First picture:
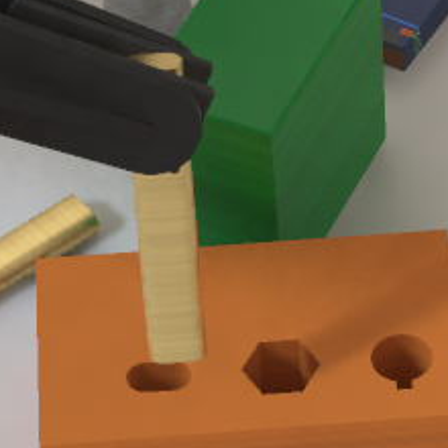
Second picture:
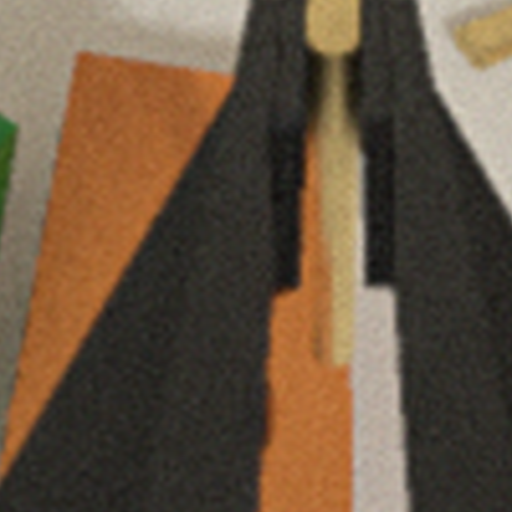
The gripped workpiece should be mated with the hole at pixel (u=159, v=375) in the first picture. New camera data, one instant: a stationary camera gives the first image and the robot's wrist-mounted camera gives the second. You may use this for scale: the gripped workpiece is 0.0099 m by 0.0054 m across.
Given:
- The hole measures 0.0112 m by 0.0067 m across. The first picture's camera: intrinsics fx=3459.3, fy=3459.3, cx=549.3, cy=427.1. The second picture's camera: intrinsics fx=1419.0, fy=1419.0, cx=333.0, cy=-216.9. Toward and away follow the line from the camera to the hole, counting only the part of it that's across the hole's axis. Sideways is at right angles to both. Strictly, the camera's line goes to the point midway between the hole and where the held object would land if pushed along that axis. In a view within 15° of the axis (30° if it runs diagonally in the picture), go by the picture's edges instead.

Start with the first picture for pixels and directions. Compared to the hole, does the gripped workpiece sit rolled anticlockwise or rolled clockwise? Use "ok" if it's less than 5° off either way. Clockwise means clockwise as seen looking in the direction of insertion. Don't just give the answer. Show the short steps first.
Across its lower end, its midline runs from (149, 356) to (206, 352)
Matched to the hole, that would run from (149, 356) to (206, 352)
So it's rolled about 0°
Answer: ok
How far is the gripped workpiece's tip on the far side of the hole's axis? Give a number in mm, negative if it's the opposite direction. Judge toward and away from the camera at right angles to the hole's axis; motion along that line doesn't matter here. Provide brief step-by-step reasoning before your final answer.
The first picture: lower end at (178, 354), hole at (159, 375)
The second picture: lower end at (333, 330), hole at (248, 409)
Let g be the gap along the axis, d the offset away from the first picture's camera, and s the offset to the right in the first picture
s ≈ 3.6 mm
In the first picture it looks 3.3 mm out along the axis: 0.64 g + 0.77 d = 3.3
In the second picture it looks 5.8 mm across the axis (right is positive): -0.93 d - 0.38 s = 5.8
Solving: g = 14.4 mm, d = -7.7 mm
Answer: -7.7
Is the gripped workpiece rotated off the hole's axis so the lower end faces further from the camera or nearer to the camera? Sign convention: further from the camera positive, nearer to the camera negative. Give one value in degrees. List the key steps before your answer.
If it were straight, the gripped workpiece would be seen about 40° from end-on
It's seen about 54° from end-on
Its rear end leans 54 - 40 = 14° further from the camera, so its lower end points nearer to the camera
Answer: -14
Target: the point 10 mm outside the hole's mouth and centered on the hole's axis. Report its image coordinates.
(155, 338)
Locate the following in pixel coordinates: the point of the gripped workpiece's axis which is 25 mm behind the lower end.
(167, 231)
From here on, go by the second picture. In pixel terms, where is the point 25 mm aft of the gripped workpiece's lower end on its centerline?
(333, 212)
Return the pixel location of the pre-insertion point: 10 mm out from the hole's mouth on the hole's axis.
(265, 370)
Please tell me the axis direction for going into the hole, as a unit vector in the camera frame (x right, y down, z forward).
[-0.24, 0.75, 0.61]
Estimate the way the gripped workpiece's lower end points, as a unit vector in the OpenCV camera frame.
[0.00, 0.78, 0.63]
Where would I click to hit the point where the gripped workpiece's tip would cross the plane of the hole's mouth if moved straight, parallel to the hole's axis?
(306, 387)
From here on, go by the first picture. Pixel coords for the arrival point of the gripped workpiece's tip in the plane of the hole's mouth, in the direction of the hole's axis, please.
(184, 407)
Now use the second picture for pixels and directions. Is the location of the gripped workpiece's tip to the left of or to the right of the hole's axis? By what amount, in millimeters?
5.6 mm right
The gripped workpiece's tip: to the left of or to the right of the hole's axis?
Right
